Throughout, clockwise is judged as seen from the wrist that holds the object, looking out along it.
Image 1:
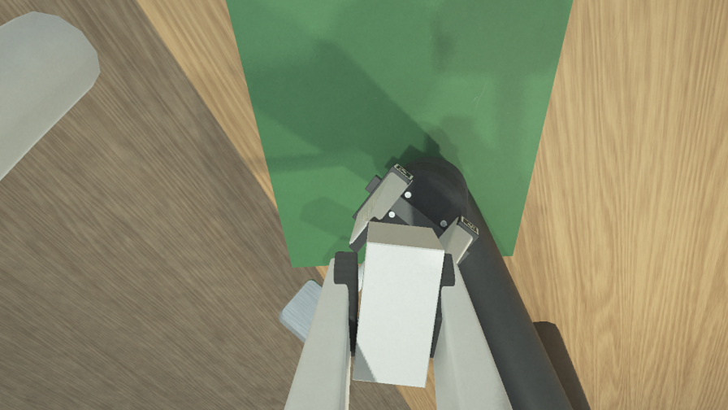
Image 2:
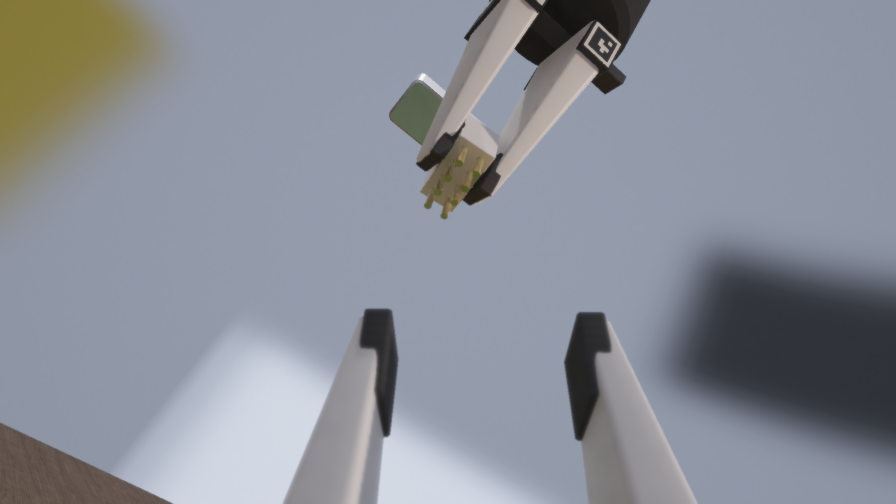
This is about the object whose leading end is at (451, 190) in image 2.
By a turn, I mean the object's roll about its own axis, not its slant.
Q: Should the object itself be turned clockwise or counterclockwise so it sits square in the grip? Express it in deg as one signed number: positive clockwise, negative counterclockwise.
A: -5

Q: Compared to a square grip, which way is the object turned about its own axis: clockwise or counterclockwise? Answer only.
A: clockwise
